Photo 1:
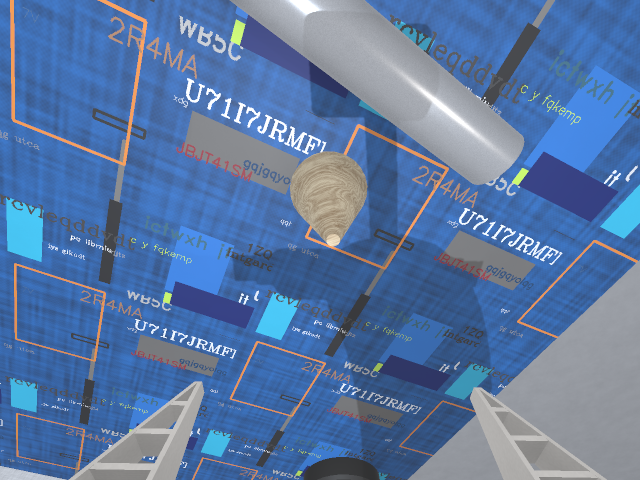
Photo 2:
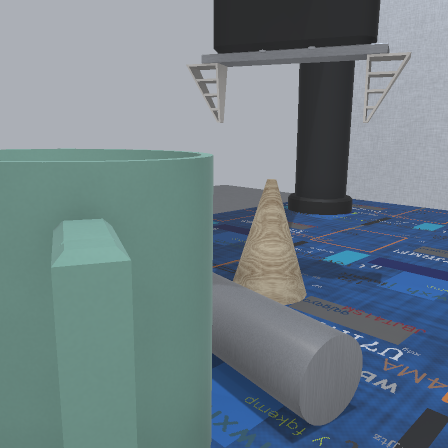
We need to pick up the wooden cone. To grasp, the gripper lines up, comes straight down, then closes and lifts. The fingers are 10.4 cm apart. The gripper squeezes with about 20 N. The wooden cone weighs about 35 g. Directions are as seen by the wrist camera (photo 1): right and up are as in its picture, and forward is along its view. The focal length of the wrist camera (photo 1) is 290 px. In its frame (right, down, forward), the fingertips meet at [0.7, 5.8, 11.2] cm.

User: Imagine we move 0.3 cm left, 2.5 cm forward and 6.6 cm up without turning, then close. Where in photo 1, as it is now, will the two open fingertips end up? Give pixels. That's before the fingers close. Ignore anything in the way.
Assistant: [219, 219] and [438, 225]

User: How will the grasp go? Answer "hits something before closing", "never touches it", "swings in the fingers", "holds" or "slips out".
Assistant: holds

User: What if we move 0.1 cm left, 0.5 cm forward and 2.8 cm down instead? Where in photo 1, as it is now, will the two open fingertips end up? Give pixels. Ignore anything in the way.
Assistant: [206, 449] and [463, 454]

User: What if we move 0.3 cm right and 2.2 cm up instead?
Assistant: [211, 330] and [480, 337]

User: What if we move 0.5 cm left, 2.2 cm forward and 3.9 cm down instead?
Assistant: [211, 446] and [435, 450]

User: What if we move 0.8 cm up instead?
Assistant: [203, 365] and [471, 371]

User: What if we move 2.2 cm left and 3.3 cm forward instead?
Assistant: [186, 353] and [394, 357]

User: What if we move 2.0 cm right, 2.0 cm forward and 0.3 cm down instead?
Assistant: [264, 371] and [492, 376]
